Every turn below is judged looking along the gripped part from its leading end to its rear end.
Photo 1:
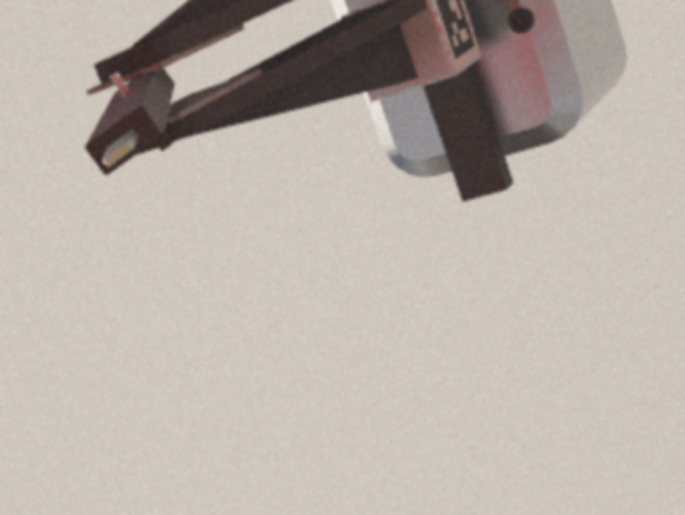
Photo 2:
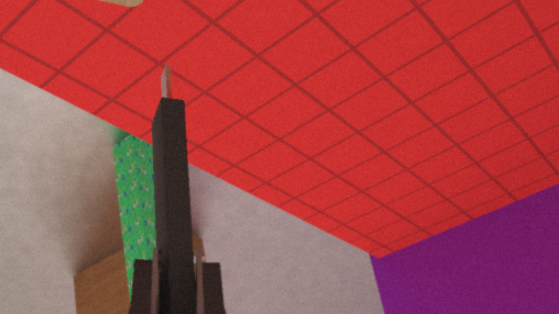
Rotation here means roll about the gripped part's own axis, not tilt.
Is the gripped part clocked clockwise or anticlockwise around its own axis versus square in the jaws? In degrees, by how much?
Anticlockwise, 14.3°
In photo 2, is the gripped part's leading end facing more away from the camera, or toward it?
Away
